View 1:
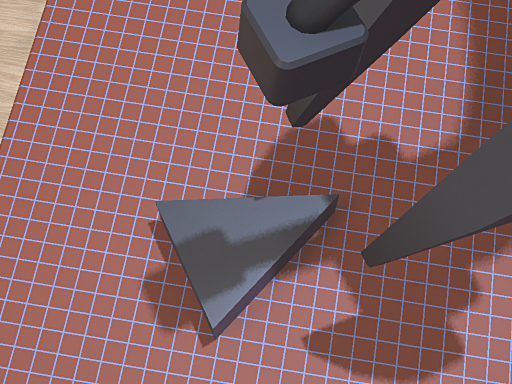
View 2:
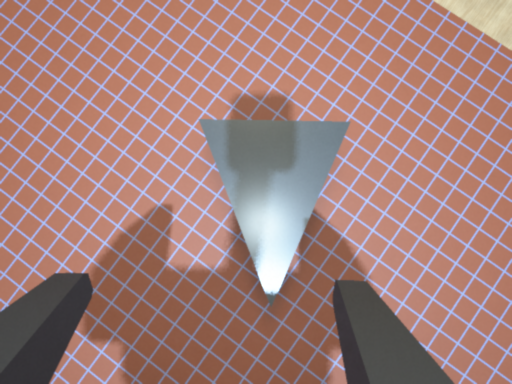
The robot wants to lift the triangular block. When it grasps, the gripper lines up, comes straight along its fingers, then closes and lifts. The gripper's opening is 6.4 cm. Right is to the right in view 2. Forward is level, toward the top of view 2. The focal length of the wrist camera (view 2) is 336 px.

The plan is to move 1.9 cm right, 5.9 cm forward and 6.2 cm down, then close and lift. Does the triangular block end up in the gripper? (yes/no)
no
